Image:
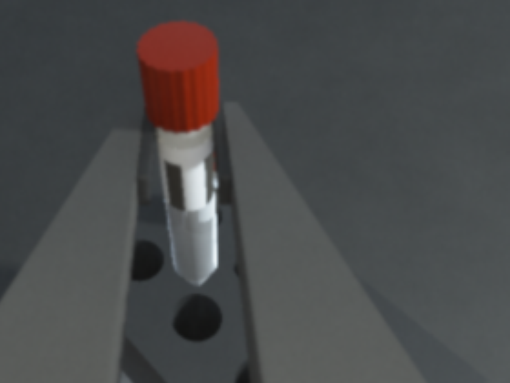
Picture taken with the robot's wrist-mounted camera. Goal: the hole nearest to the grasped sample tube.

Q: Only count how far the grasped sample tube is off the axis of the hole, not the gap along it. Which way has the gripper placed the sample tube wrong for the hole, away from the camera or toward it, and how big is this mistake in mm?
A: Away from the camera, 1.1 mm.

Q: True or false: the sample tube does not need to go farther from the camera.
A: True

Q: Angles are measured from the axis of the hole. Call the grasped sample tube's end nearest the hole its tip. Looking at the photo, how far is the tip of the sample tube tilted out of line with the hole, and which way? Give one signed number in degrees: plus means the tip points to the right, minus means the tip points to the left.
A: 3.2°

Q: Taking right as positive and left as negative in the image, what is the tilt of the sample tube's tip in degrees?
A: 3.2°
